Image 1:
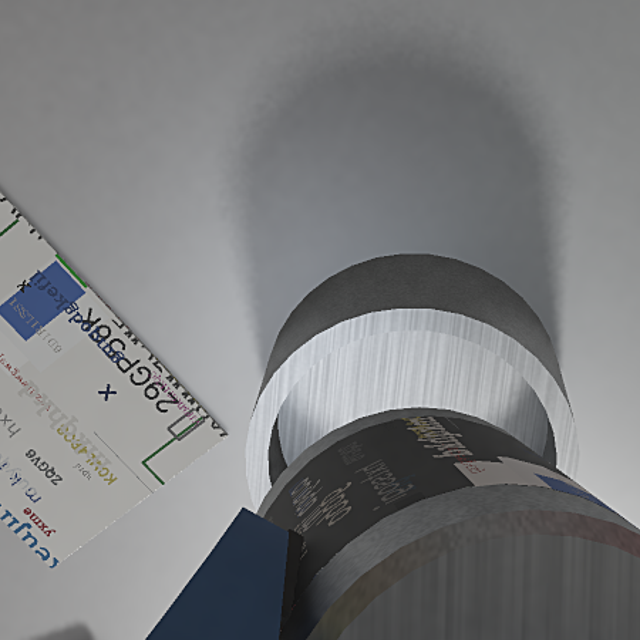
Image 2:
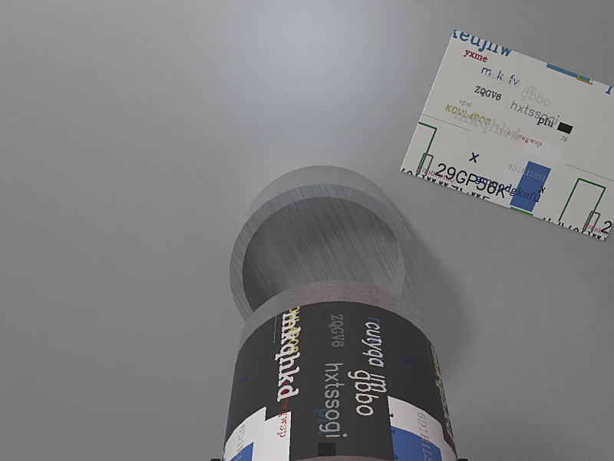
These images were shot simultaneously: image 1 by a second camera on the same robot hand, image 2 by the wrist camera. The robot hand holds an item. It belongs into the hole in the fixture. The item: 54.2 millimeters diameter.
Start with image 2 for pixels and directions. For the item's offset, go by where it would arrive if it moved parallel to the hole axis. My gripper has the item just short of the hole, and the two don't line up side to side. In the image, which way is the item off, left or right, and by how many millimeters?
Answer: Right, 2.3 mm
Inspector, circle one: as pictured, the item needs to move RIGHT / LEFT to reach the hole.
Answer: Left
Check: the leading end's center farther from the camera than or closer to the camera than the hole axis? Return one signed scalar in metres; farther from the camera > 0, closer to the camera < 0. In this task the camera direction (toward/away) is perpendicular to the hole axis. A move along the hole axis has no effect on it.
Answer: 0.0049
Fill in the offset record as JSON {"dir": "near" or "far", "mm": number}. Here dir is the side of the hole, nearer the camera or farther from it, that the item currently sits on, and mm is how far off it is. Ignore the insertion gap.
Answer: {"dir": "far", "mm": 4.9}
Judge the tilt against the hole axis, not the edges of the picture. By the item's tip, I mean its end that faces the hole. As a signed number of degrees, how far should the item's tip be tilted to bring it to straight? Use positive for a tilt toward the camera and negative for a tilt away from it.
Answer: -19°
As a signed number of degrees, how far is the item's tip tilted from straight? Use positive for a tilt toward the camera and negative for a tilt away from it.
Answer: +19°
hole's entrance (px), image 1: [412, 464]
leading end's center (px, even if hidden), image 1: [412, 577]
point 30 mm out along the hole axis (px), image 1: [411, 548]
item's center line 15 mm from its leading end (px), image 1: [430, 609]
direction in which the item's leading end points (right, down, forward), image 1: [-0.18, -0.02, 0.98]
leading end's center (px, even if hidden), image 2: [335, 350]
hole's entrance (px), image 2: [323, 276]
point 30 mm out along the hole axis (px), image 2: [325, 310]
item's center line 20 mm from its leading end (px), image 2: [337, 407]
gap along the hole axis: 0.0470 m
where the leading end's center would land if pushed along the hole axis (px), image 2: [331, 288]
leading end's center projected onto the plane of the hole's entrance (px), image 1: [414, 439]
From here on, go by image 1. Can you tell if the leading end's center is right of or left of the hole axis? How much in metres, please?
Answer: 0.0003 m right
